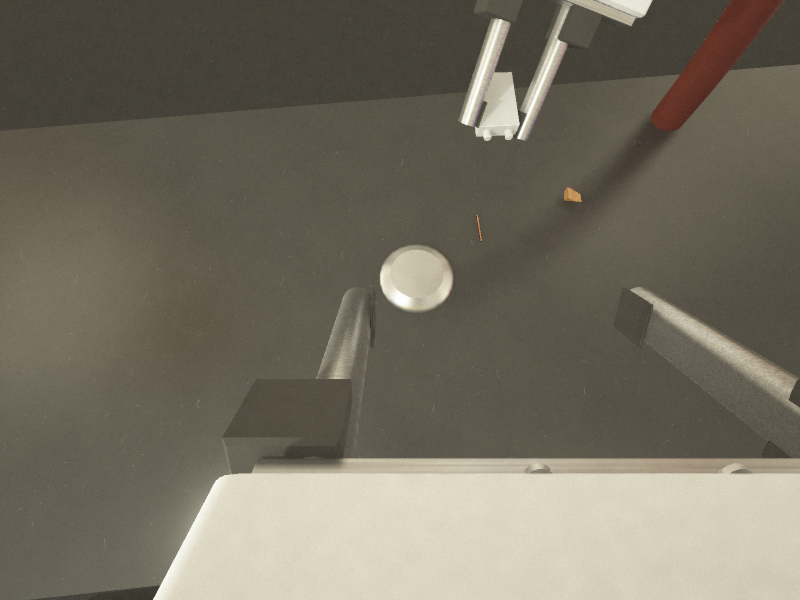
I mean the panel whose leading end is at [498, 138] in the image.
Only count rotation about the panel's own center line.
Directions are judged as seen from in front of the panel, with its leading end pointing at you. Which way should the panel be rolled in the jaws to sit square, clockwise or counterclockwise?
Clockwise
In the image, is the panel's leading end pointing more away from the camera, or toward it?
Toward
